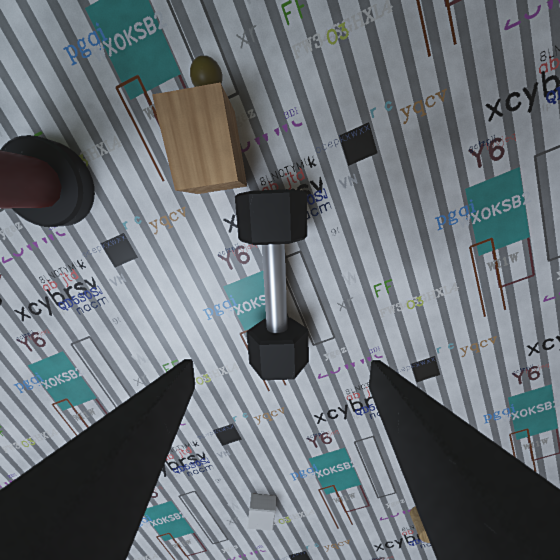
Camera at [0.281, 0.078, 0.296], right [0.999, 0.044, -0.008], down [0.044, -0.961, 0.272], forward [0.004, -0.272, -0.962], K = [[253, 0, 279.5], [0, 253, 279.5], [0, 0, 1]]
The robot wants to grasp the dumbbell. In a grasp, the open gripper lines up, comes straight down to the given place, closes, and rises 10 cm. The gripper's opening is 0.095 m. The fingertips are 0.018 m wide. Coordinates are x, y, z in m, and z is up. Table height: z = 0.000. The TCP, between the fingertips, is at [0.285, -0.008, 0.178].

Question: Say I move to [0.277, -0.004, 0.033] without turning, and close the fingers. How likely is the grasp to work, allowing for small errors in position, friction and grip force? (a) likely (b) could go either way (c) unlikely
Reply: b

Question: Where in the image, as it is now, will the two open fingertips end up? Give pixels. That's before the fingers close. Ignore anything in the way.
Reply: [230, 285] and [318, 286]

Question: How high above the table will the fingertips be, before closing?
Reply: 0.033 m

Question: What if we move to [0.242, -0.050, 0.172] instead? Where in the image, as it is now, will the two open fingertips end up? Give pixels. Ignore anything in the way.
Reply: [130, 422] and [286, 423]

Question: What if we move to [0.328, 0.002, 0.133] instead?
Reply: [276, 322] and [412, 323]
